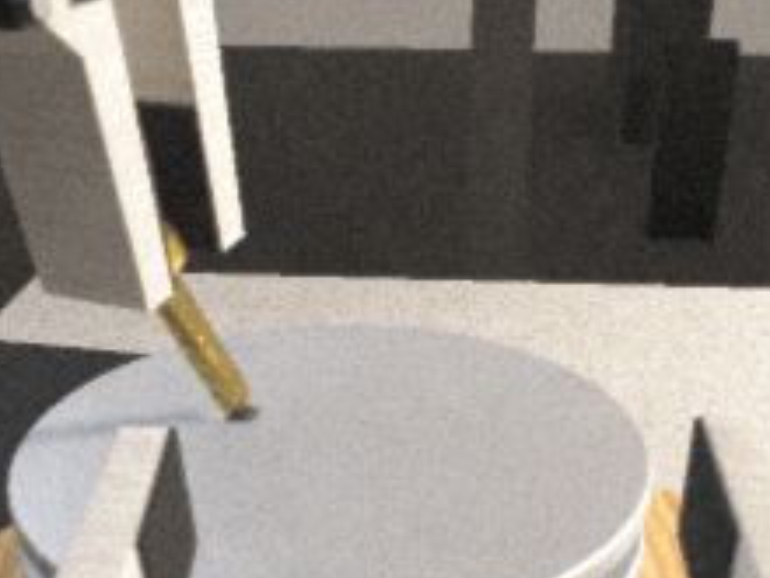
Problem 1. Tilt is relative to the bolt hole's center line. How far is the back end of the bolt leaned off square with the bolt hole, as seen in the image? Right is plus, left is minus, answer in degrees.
-21.8°
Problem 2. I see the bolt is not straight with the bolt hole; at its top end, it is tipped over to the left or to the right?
It is tipped to the left.
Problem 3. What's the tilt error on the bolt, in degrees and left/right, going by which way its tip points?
21.8° right
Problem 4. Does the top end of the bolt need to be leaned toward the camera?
No
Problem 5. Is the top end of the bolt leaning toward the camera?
Yes
